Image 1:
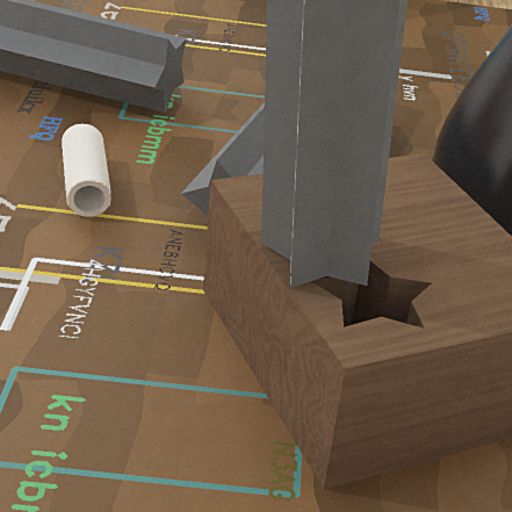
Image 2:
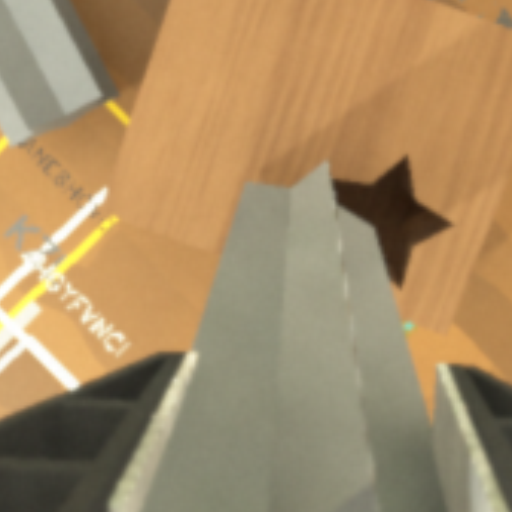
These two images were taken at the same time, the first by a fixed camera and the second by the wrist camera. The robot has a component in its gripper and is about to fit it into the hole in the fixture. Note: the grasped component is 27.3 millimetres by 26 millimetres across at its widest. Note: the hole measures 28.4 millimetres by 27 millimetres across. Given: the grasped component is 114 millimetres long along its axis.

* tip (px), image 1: (322, 253)
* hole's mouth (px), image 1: (374, 293)
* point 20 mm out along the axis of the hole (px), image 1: (389, 216)
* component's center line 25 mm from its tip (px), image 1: (329, 161)
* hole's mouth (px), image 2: (381, 222)
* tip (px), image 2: (302, 224)
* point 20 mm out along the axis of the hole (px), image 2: (389, 238)
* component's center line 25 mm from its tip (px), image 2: (301, 262)
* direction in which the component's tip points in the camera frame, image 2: [-0.01, -0.23, 0.97]
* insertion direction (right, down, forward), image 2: [0.02, -0.12, 0.99]
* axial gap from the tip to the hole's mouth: 0.0019 m
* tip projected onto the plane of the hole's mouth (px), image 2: (302, 223)
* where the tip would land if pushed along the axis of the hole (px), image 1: (321, 259)

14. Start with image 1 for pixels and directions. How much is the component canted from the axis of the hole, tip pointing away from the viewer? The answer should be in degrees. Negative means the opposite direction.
+6

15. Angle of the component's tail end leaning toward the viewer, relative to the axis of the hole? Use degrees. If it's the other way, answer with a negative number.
+6

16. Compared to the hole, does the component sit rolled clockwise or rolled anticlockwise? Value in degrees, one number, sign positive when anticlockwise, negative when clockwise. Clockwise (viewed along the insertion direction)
-1

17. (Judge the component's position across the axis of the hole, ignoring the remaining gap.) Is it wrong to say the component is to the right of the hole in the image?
Yes

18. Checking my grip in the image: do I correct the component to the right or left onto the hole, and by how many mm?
Right, 12.9 mm

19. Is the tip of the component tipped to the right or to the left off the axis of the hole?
right

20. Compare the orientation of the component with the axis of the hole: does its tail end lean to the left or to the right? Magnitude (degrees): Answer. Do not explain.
3° left

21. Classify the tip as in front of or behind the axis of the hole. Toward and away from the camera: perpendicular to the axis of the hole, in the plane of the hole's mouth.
behind

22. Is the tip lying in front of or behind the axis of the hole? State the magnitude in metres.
0.0097 m behind

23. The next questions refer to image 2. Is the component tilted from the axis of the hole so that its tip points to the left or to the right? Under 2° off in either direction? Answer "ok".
ok

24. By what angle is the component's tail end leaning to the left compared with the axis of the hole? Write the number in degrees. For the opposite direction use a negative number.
-1
